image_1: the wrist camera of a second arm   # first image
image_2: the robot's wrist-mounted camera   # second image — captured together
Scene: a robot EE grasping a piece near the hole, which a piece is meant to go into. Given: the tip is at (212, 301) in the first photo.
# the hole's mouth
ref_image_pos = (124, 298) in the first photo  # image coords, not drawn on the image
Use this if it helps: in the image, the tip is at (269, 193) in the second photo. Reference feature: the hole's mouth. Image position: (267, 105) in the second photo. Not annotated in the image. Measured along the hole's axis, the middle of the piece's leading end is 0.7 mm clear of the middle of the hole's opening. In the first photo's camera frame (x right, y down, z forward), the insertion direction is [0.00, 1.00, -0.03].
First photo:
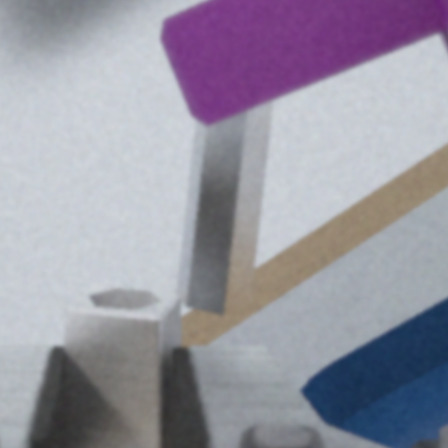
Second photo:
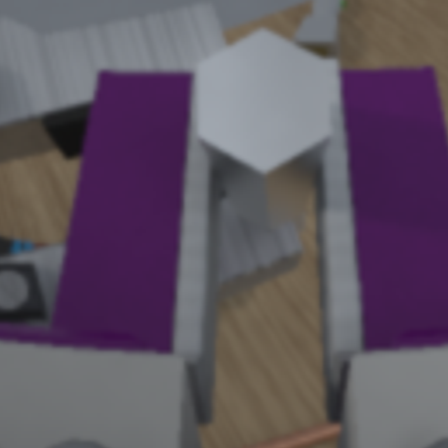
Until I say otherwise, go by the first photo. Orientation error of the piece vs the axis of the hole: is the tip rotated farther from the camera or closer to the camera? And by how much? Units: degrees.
2° farther

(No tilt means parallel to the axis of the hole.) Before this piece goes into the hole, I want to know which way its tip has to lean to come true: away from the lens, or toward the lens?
Toward the lens

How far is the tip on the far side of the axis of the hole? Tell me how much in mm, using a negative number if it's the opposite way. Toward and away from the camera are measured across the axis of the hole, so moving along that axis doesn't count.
-3

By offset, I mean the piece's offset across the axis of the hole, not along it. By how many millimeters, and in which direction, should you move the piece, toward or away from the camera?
3 mm away from the camera

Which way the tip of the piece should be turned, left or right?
It should be turned to the right.

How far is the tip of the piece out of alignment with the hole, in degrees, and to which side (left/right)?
6 degrees, left

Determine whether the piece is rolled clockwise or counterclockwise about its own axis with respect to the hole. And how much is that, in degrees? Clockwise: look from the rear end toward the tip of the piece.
2° clockwise
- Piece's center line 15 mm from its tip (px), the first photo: (227, 173)
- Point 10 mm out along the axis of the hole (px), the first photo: (124, 215)
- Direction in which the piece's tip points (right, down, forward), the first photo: [-0.11, 0.99, 0.01]
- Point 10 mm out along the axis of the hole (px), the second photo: (267, 75)
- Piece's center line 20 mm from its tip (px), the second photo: (268, 168)
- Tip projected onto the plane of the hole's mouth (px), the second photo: (269, 194)
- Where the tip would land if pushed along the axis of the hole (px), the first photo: (212, 307)
